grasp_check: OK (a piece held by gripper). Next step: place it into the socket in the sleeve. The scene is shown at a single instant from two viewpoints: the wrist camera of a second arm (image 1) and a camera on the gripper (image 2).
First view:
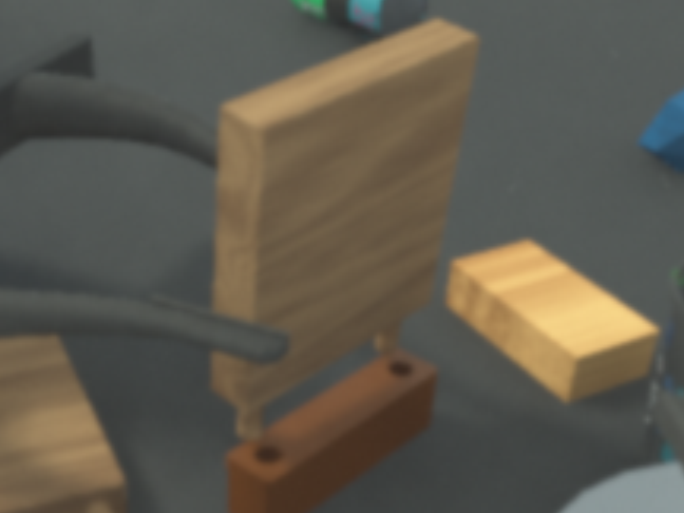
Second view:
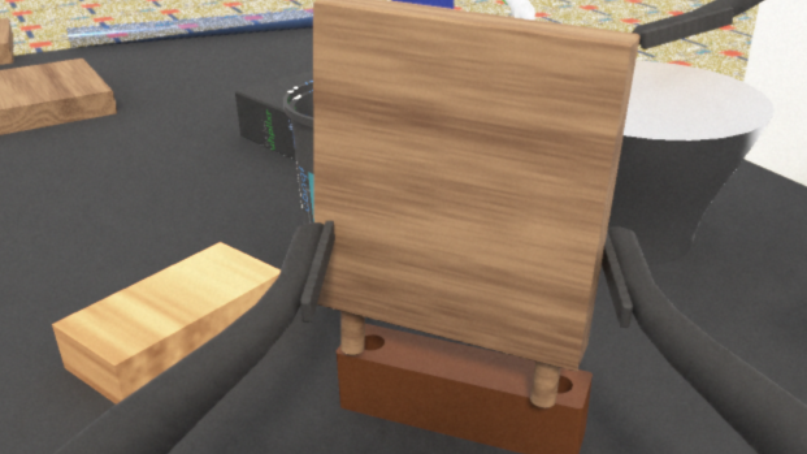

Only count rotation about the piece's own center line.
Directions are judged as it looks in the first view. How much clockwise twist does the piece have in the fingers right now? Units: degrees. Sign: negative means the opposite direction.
+19.6
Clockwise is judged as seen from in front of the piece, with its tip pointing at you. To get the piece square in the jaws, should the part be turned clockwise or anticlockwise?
clockwise
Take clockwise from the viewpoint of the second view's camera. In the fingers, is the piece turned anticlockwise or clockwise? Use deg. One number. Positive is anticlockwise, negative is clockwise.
-19.6
